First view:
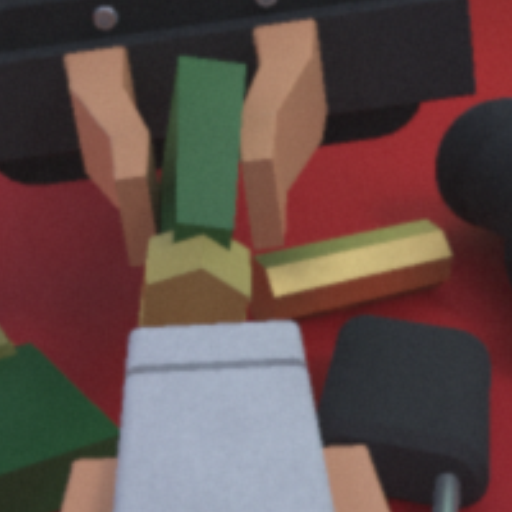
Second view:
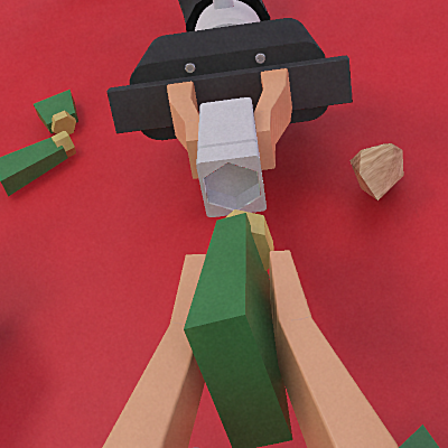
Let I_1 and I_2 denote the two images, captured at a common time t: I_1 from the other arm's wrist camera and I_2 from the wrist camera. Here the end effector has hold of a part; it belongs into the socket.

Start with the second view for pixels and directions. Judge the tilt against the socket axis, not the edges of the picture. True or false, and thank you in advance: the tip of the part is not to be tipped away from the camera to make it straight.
True
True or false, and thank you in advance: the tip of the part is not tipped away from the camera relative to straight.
False
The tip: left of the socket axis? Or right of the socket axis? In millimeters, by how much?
2.6 mm right
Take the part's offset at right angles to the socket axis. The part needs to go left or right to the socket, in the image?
Left
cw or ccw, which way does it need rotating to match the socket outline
cw
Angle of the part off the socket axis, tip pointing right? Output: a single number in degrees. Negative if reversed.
4
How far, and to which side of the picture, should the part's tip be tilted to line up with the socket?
4° to the left
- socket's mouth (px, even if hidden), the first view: (217, 410)
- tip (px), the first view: (194, 312)
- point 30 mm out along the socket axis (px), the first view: (211, 282)
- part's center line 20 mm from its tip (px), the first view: (197, 220)
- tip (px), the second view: (243, 233)
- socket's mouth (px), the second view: (232, 187)
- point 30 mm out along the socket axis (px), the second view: (236, 266)
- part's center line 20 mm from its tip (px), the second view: (242, 285)
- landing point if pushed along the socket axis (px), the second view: (240, 184)
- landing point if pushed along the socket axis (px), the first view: (195, 404)
